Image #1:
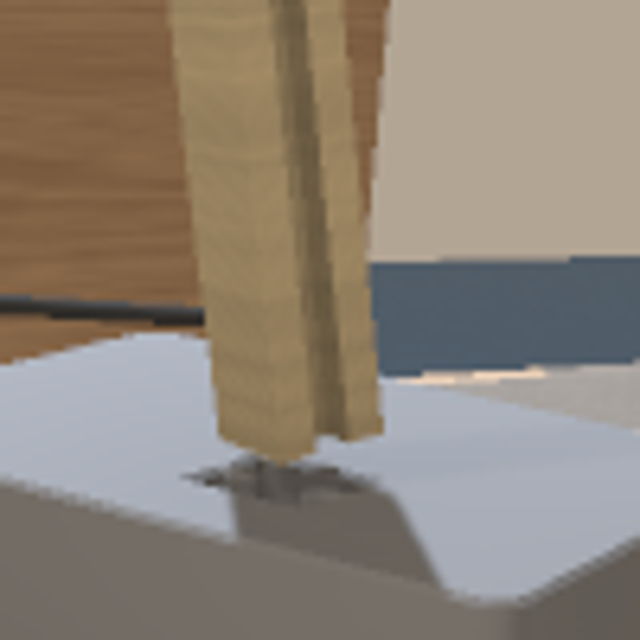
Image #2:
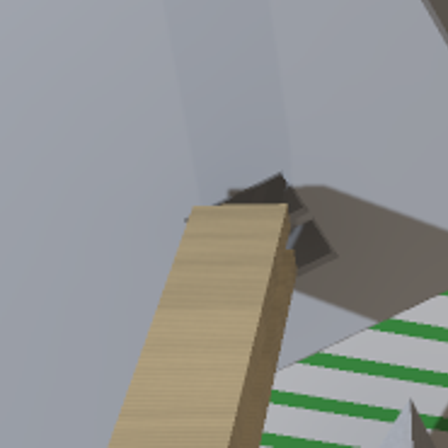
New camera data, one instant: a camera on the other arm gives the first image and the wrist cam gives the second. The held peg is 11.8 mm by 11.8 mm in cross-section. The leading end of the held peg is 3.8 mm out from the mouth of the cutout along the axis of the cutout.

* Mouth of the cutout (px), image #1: (283, 479)
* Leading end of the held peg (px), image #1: (301, 436)
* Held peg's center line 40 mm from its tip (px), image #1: (257, 31)
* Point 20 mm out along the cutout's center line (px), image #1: (298, 277)
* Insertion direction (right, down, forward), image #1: [-0.11, 0.95, 0.30]
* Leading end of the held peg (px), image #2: (246, 239)
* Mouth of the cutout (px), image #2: (262, 238)
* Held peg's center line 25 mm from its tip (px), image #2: (195, 419)
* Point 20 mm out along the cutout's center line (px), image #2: (232, 345)
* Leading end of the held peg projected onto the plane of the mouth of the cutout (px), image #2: (251, 222)
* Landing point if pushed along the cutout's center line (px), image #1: (298, 473)

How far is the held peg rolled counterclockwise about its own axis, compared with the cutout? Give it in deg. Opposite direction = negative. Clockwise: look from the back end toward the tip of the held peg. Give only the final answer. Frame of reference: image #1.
-25.5

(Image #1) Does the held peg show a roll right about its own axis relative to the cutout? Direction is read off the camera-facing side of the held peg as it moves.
No

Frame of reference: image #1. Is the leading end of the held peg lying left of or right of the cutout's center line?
Right

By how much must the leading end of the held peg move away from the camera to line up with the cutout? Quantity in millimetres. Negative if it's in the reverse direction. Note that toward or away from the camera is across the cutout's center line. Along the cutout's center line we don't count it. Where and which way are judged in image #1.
-2.4

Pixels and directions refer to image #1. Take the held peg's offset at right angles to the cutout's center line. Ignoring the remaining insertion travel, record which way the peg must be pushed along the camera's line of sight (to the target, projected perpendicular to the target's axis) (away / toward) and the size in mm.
Toward, 2.4 mm

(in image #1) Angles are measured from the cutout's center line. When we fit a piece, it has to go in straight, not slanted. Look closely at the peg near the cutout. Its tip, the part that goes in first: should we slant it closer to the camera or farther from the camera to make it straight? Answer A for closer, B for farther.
A

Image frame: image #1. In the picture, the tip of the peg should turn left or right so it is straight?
left
